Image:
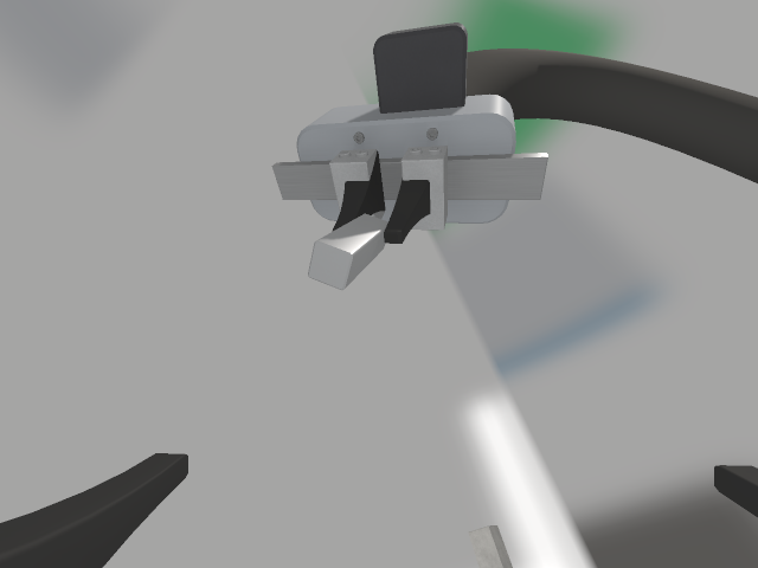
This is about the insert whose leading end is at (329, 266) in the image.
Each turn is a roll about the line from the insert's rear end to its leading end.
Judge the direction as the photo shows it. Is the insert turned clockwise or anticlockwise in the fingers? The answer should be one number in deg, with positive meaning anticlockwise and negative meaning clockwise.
-19
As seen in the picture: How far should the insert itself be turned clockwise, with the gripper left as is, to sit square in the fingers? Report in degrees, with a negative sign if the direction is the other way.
-19
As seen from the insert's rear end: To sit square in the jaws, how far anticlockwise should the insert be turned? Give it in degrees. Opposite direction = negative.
-19
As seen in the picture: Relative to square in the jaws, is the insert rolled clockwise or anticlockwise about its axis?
clockwise
